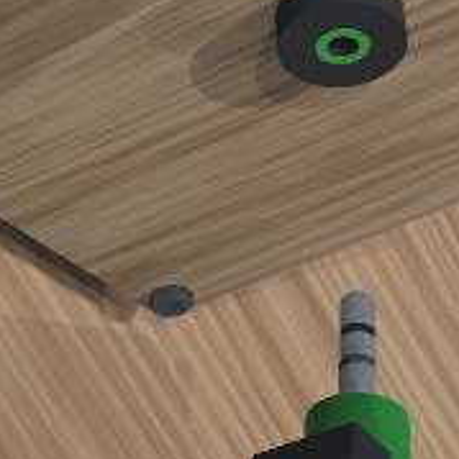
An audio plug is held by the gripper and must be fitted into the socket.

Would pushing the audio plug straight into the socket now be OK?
No. Swing the audio plug's tail end 5° right and 9° farther from the camera, pivoting on its tip. Move the audio plug 1.2 mm right and 1.2 mm closer to the camera. Then push it straight in.
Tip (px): [357, 298]
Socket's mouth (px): [342, 46]
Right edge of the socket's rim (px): [359, 44]
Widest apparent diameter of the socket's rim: 32 px
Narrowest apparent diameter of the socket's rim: 21 px
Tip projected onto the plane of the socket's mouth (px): [333, 54]
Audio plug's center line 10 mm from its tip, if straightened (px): [367, 392]
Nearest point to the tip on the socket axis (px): [368, 291]
